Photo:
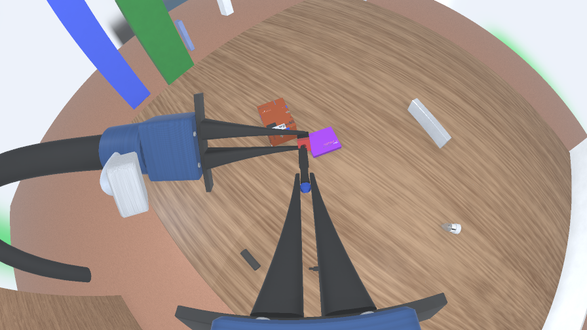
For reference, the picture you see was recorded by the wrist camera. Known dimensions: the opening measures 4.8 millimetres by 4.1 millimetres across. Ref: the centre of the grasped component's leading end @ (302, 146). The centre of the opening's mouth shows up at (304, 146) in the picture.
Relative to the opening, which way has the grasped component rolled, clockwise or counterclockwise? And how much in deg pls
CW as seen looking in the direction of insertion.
Hard to tell from this view: probably between 35° clockwise and 25° counterclockwise. I'd look again from closer, or from another side.
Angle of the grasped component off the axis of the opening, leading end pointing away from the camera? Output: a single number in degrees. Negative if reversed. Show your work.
Leading end at (302, 146)
50 mm back along its center line: (304, 173)
If it were straight, that would be at (303, 168)
The difference has a component of 5.0 px farther from the camera
At about 1.13 px/mm, that's 5.0 / 1.13 = 4.4 mm
Its tail end leans asin(4.4 / 50) = 5° that way, so its leading end points closer to the camera
Answer: -5
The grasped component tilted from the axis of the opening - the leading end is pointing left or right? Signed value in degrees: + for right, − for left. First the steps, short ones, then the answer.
Leading end at (302, 146)
50 mm back along its center line: (304, 173)
If it were straight, that would be at (303, 168)
The difference has a component of 0.3 px right
At about 1.26 px/mm, that's 0.3 / 1.26 = 0.2 mm
Its tail end leans asin(0.2 / 50) = 0° that way
Answer: 0
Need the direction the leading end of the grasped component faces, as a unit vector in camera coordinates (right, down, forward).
[0.01, -0.50, 0.86]
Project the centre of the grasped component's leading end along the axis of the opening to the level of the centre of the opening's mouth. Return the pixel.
(302, 145)
